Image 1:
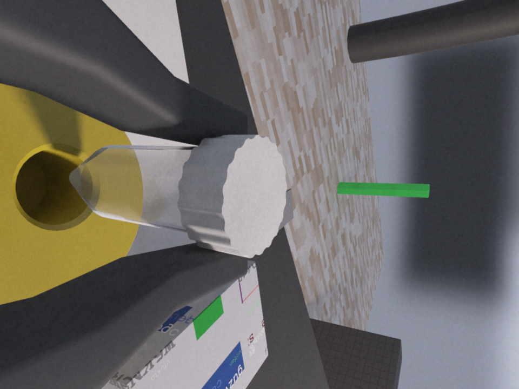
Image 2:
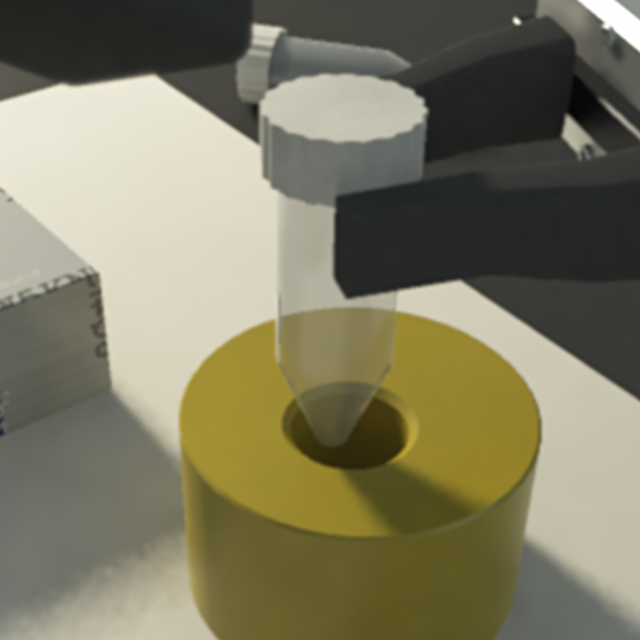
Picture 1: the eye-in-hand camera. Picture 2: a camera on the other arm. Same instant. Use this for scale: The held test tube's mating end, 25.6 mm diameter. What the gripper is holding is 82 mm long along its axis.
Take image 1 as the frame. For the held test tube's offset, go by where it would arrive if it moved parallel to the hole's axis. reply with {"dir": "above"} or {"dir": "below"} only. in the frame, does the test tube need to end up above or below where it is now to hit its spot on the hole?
{"dir": "below"}

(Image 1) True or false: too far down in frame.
False

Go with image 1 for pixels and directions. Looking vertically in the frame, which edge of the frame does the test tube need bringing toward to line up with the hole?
The bottom edge

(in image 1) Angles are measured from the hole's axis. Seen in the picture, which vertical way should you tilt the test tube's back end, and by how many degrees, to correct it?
Up, 3°

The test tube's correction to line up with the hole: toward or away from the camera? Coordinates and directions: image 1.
Toward

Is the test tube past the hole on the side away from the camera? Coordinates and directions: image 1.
Yes

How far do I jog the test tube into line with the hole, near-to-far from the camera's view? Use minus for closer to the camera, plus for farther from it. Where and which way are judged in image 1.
-6.0 mm
